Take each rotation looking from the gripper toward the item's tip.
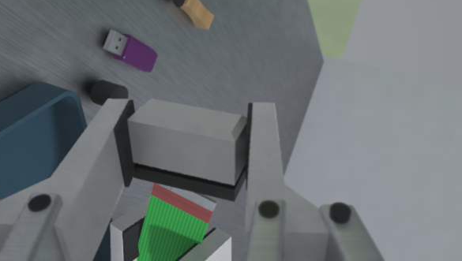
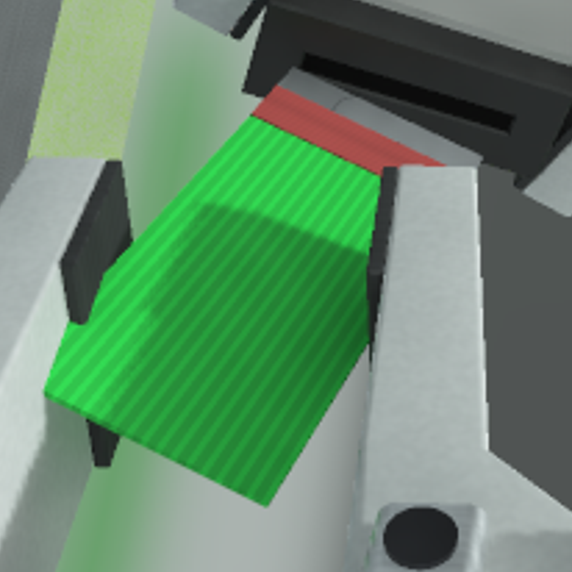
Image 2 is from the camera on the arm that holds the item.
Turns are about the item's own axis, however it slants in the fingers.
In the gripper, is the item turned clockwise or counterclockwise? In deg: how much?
17° clockwise
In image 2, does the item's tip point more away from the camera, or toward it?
Away
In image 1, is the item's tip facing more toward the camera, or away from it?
Toward
